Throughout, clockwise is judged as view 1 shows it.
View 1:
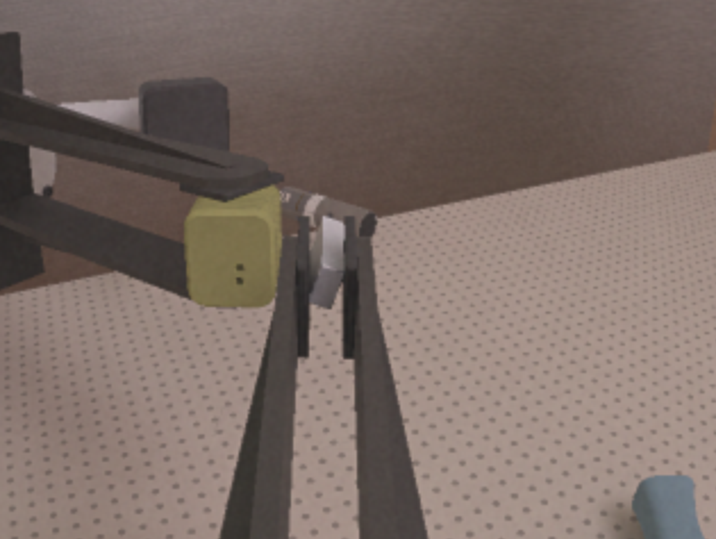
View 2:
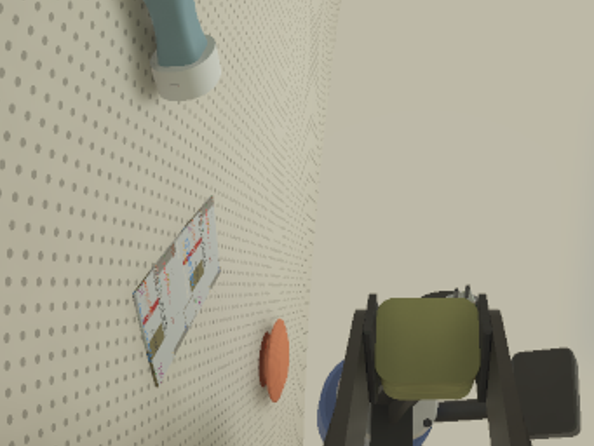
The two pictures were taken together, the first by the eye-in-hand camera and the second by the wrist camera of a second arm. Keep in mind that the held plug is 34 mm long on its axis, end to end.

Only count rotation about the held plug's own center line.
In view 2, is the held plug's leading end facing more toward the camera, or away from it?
toward

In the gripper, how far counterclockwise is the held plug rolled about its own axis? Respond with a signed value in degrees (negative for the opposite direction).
-19
